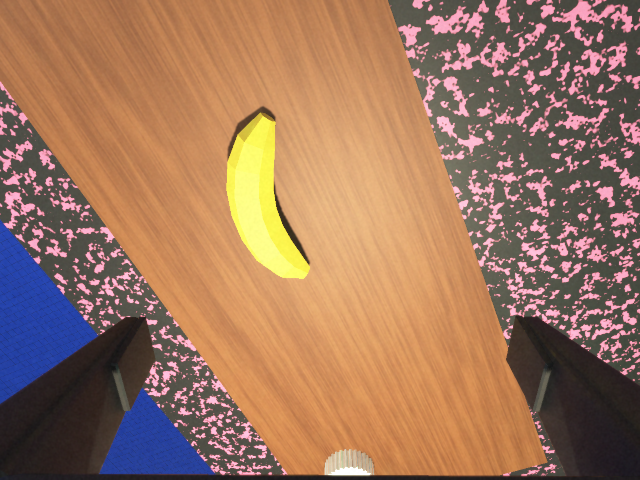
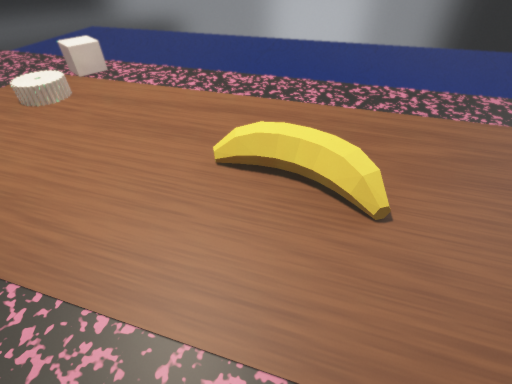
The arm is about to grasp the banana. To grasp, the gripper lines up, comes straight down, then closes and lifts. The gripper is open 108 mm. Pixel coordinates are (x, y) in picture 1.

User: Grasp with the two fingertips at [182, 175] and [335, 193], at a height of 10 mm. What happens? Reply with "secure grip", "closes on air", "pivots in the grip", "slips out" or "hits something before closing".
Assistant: secure grip
